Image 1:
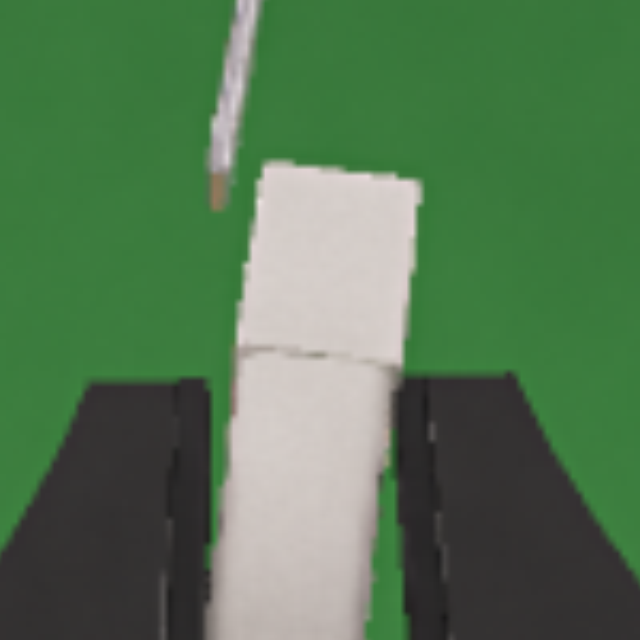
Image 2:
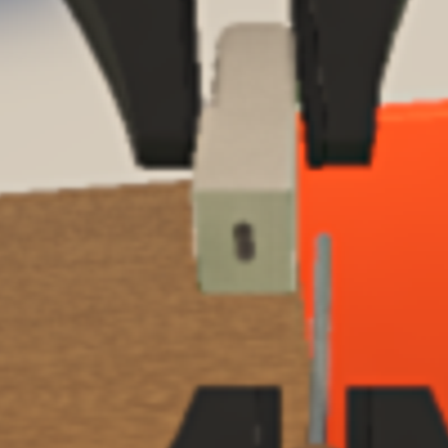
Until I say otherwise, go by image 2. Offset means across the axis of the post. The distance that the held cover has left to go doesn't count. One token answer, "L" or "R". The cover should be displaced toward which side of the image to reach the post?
R

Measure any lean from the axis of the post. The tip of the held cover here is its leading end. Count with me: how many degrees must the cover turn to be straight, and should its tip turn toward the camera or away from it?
2 degrees, toward the camera.

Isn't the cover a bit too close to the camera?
No
